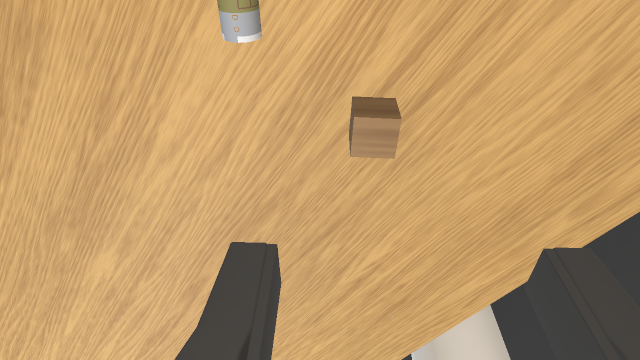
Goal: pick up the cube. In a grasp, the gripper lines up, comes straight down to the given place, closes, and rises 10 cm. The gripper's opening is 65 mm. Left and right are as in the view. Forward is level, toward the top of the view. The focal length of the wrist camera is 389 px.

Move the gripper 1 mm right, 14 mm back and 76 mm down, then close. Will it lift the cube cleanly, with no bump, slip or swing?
No

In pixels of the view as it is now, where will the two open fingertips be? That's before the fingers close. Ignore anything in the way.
[303, 150] and [453, 152]

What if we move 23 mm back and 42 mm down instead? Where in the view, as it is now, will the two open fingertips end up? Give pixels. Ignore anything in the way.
[295, 217] and [467, 220]

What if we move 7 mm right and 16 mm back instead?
[309, 301] and [540, 306]
